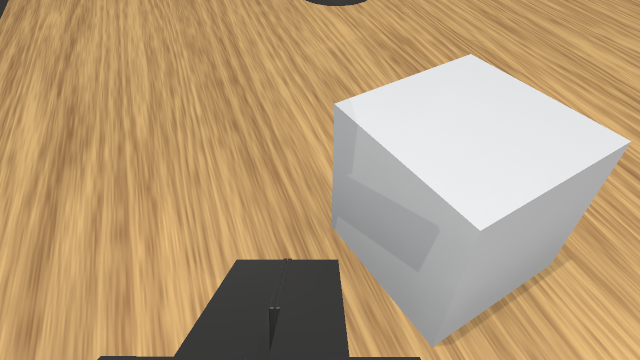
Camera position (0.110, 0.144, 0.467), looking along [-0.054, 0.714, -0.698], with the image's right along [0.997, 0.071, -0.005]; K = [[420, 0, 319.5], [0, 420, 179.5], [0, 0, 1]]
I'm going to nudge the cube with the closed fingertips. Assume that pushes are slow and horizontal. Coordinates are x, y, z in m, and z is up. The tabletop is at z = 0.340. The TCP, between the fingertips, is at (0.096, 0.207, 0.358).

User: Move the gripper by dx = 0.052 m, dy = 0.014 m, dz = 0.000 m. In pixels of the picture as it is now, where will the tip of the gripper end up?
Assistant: (463, 266)

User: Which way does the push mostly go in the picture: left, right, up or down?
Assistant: right

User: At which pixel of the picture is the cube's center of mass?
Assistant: (452, 191)

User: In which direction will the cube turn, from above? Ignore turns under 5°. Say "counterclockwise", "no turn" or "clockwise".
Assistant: counterclockwise

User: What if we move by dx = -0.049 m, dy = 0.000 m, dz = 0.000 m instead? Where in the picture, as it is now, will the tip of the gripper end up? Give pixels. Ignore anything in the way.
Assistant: (124, 287)

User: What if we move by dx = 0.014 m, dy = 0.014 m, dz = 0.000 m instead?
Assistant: (338, 258)
